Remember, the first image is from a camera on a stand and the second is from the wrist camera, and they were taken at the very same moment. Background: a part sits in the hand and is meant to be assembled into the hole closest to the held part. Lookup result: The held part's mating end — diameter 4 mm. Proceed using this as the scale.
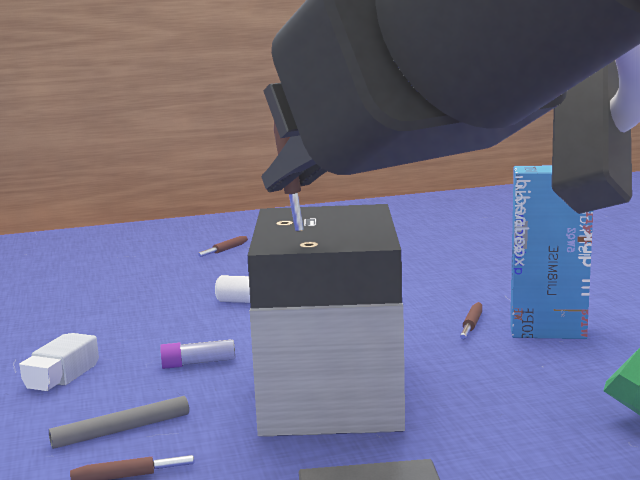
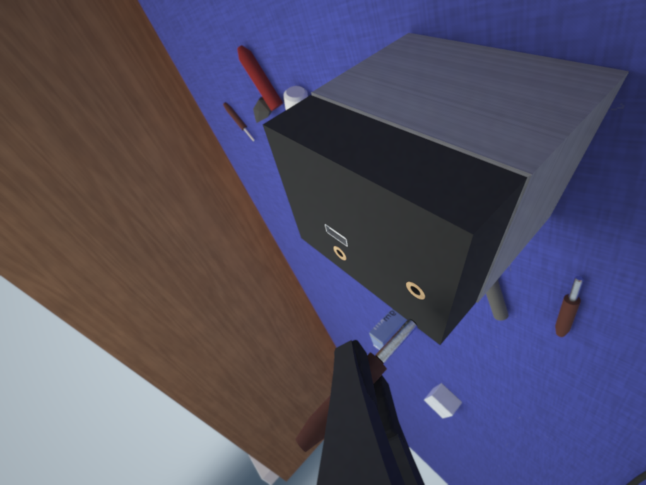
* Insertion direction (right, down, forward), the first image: [0.04, 0.96, 0.28]
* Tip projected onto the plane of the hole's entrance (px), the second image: (428, 305)
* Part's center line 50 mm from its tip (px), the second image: (308, 436)

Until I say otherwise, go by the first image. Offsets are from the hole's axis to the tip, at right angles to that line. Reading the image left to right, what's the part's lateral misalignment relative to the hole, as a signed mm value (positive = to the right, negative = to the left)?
-4.0 mm

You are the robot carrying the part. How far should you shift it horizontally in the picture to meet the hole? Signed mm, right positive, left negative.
+4.0 mm
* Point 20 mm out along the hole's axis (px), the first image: (307, 202)
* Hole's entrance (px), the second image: (415, 290)

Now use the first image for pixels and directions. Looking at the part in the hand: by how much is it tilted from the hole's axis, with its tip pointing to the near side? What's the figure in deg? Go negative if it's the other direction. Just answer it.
2.1

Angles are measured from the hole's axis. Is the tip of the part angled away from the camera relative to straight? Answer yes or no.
no
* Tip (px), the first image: (299, 230)
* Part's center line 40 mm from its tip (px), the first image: (284, 143)

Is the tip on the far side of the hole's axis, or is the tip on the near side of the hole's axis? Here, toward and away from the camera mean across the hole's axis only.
Near side

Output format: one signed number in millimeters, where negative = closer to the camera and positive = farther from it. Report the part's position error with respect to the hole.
-5.8
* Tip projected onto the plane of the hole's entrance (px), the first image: (300, 248)
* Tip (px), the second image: (413, 322)
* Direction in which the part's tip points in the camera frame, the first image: [0.16, 0.96, 0.24]
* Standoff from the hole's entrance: 8.4 mm
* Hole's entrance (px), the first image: (308, 244)

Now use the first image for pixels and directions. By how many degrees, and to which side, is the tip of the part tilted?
6.9° to the right

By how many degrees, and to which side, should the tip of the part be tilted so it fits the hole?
6.9° to the left
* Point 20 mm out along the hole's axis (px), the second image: (378, 329)

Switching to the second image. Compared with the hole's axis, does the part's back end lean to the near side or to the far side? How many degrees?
Far side, 7.2°

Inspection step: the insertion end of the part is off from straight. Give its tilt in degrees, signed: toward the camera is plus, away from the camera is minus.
7.2°
